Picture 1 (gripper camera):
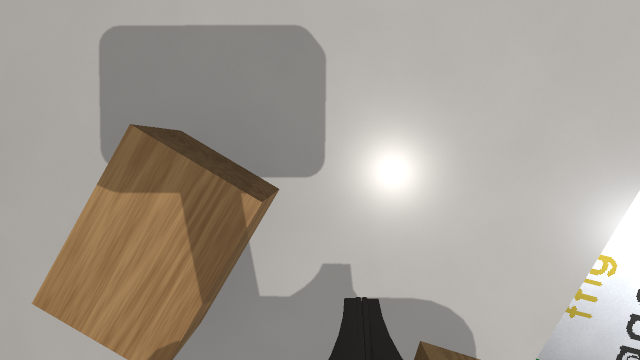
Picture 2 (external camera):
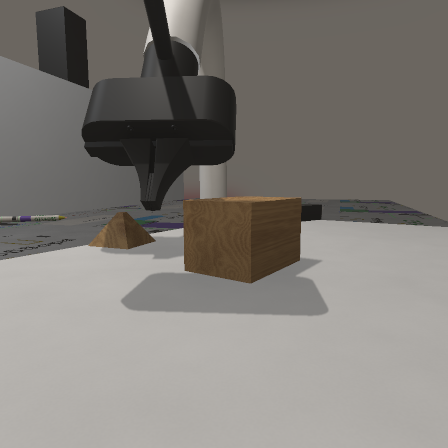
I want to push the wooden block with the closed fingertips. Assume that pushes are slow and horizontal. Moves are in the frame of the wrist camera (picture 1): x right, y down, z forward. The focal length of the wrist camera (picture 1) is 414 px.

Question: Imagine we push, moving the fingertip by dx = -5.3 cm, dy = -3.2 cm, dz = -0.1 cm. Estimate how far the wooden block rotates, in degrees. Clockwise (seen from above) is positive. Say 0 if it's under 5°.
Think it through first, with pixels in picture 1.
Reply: The push goes from (360, 310) to (205, 218).
In picture 1, it goes mostly left.
The center of mass is at (171, 239). Projected to the push's height, it's at (153, 248).
The push's line passes above the center of mass.
Pushing left, above the center of mass, turns it counterclockwise.
Answer: -23

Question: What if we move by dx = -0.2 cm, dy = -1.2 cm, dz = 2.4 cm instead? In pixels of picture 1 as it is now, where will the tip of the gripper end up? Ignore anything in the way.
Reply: (349, 261)

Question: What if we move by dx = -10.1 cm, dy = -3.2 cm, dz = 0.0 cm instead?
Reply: (66, 216)
